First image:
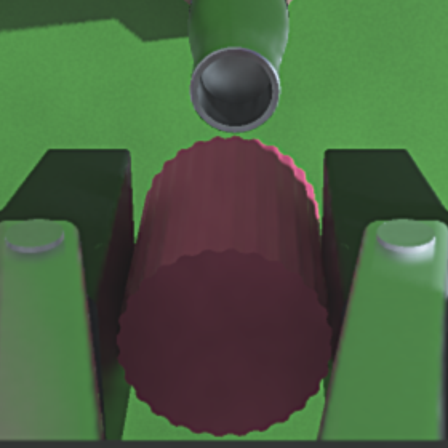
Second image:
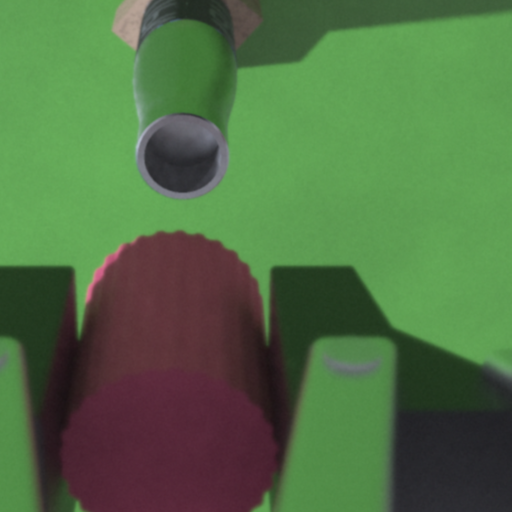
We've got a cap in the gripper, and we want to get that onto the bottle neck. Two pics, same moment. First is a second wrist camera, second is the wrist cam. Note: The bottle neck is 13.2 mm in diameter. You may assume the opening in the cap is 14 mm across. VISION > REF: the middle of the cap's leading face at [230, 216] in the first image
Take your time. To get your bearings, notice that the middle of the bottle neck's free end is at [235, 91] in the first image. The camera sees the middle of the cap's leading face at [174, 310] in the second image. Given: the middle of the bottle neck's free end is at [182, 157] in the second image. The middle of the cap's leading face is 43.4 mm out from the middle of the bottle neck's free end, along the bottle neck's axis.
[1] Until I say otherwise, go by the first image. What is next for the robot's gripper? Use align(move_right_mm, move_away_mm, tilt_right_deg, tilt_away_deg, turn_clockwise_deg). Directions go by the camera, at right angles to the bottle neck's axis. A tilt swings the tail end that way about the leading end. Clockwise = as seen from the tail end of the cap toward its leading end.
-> align(-0.2, 0.2, 0, 0, 0)
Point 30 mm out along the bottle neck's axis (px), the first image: [231, 171]
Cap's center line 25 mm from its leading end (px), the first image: [225, 335]
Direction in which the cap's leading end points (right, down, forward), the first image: [0.00, -0.37, 0.93]
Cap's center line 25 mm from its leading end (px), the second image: [169, 448]
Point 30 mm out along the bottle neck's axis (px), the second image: [178, 252]
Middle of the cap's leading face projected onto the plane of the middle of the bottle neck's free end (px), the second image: [180, 159]
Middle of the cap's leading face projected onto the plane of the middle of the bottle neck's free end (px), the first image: [236, 89]
